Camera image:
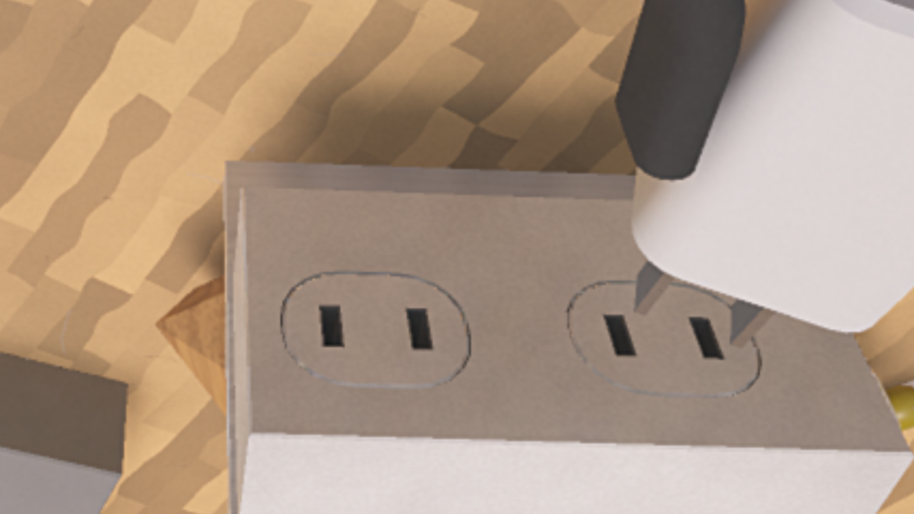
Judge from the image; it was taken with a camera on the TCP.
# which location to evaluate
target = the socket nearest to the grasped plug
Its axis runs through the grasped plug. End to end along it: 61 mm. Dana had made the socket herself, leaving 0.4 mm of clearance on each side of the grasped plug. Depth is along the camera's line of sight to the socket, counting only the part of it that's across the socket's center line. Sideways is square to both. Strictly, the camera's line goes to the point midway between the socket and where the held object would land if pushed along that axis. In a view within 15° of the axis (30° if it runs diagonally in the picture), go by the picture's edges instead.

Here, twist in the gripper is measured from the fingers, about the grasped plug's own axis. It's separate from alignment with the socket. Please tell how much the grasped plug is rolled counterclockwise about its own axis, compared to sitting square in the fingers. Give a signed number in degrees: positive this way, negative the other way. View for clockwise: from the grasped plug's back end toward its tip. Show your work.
Across its tip, its midline runs from (634, 294) to (740, 330)
Square in the fingers, that would run from (635, 307) to (738, 316)
So it's rolled about 17° clockwise
Answer: -17

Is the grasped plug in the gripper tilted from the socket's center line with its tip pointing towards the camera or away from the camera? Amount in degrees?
Away, 6 degrees

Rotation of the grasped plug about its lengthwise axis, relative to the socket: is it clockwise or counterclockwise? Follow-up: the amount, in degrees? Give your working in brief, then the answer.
Across its tip, its midline runs from (634, 294) to (740, 330)
Matched to the socket, that would run from (635, 307) to (739, 317)
So it's rolled about 16° clockwise
Answer: Clockwise, 16 degrees

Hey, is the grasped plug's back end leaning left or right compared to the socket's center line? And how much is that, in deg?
Right, 10 degrees

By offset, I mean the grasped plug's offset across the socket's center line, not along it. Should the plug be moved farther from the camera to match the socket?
Yes

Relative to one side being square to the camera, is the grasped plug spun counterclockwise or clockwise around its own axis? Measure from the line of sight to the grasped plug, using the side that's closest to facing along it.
Counterclockwise

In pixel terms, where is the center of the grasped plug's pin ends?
(687, 312)

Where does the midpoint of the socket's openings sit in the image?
(662, 336)

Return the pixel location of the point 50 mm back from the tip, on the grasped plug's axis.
(908, 49)

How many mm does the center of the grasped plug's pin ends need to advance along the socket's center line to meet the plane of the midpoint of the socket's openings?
17.0 mm

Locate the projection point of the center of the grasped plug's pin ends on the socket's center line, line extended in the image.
(698, 254)

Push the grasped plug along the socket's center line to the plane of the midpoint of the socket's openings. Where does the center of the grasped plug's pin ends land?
(651, 394)
